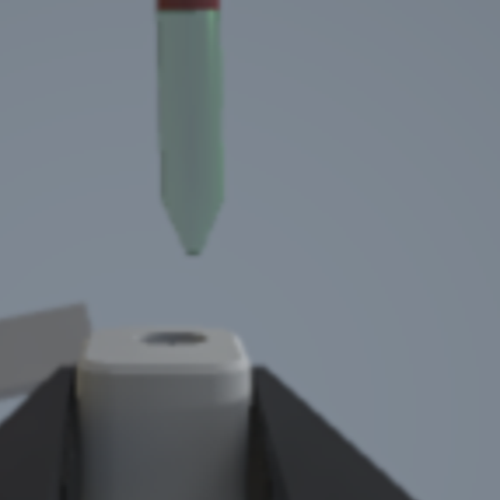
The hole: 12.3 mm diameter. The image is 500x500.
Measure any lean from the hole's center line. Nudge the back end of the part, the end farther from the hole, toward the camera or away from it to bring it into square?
Away from it
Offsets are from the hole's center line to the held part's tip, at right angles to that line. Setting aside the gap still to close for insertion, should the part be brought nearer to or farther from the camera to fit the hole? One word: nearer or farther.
nearer
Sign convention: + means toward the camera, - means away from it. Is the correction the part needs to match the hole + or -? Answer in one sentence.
The correction is +.
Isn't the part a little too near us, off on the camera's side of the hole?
No
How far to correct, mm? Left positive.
3.8 mm
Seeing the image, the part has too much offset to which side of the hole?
The right
